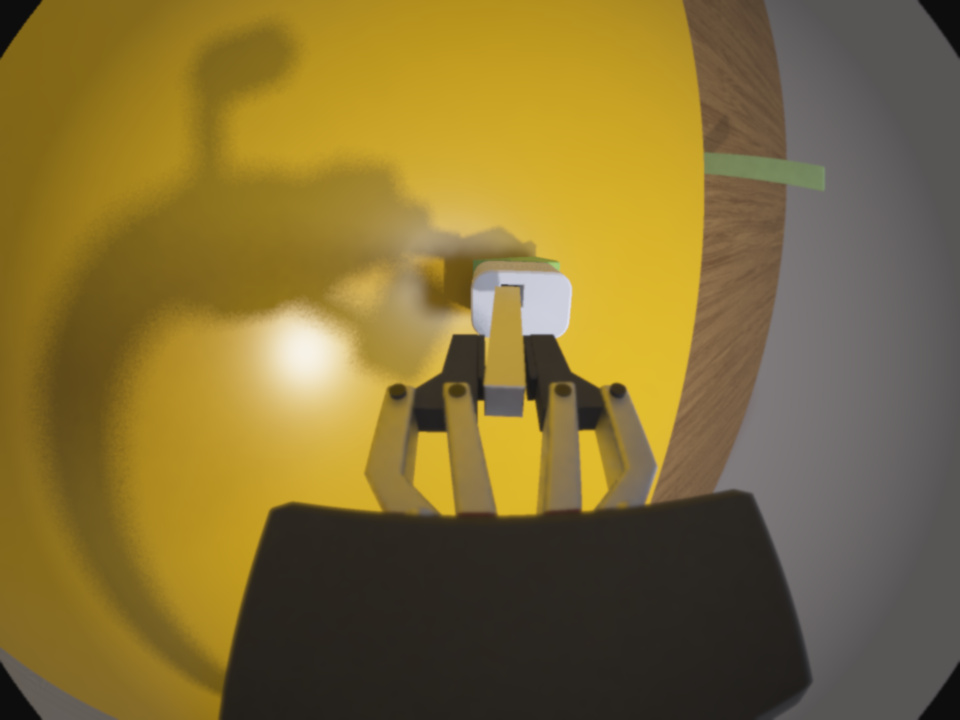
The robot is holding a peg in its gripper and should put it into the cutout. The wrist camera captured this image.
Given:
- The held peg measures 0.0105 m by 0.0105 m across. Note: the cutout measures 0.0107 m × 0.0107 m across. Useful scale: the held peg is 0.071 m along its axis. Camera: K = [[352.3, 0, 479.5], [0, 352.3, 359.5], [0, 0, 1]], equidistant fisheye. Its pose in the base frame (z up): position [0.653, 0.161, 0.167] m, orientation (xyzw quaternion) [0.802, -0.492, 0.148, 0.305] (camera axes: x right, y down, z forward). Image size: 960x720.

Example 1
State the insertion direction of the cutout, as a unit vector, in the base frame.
[0.30, -0.46, -0.83]
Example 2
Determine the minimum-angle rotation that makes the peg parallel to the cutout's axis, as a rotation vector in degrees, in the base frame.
[-1, 8, -5]
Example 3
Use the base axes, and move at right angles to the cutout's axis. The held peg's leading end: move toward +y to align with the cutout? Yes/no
No
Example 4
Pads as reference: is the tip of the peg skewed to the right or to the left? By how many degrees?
4.5° right
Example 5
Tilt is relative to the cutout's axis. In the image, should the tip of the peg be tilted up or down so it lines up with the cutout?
down
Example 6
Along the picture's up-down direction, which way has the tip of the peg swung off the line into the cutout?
Upward
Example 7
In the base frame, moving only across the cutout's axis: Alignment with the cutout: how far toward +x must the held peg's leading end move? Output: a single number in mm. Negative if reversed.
-0.3
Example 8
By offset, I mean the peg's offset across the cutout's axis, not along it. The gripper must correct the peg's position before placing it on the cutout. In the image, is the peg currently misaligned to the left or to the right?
To the left
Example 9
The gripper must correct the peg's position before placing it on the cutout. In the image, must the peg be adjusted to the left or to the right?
To the right
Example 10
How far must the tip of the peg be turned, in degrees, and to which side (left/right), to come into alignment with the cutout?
3.4 degrees, left
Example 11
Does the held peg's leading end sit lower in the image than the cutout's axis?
No
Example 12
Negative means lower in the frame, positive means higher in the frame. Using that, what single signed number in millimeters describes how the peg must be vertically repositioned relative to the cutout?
-2.0 mm
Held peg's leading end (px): (507, 297)
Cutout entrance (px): (511, 295)
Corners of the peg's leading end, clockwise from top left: (495, 285), (519, 286), (518, 308), (494, 308)
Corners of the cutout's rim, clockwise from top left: (500, 284), (523, 284), (522, 307), (499, 306)
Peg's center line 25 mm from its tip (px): (506, 322)
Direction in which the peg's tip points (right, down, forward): [0.08, -0.53, 0.84]
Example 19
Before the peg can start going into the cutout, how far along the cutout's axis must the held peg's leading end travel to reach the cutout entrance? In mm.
Can't tell exactly when looking along the axis: roughly 2 to 20 mm. A look from the side would help.
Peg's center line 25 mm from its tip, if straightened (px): (510, 313)
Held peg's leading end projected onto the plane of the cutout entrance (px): (505, 291)
